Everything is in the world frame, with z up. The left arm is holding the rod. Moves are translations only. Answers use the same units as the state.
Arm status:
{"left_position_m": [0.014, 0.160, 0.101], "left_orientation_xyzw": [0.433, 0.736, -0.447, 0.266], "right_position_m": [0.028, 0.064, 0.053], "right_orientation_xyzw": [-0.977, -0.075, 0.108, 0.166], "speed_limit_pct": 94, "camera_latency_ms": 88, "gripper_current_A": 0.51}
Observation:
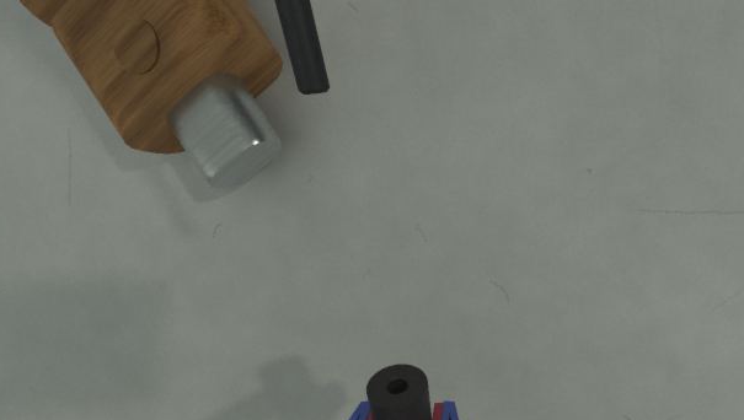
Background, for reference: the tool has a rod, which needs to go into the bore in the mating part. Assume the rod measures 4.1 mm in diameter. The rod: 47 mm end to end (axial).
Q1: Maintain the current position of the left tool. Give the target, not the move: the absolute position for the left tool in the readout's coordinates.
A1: [0.014, 0.160, 0.101]
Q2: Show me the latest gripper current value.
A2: 0.51 A
